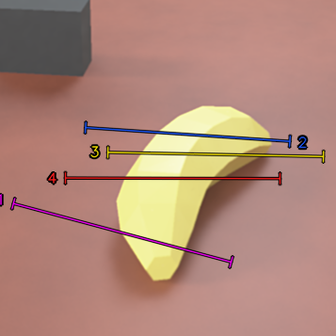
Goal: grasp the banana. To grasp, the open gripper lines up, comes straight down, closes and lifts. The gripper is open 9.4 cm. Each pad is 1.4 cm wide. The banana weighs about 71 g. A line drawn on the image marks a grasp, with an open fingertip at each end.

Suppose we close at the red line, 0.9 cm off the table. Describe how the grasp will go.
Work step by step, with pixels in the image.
Open fingertips: [65, 177] and [279, 178]
Way in: clear.
The fingers overlap it by 2.1 cm from their tips.
Width at the pads: 4.0 cm
Once gripped, the pads press on it about 5° from head-on.
Weight: about 71 g
Center of mass: [186, 170], 0.4 cm horizontally from the middle of where it's gripped
The pads can hold that.
Answer: It's held firmly, and lifts cleanly.
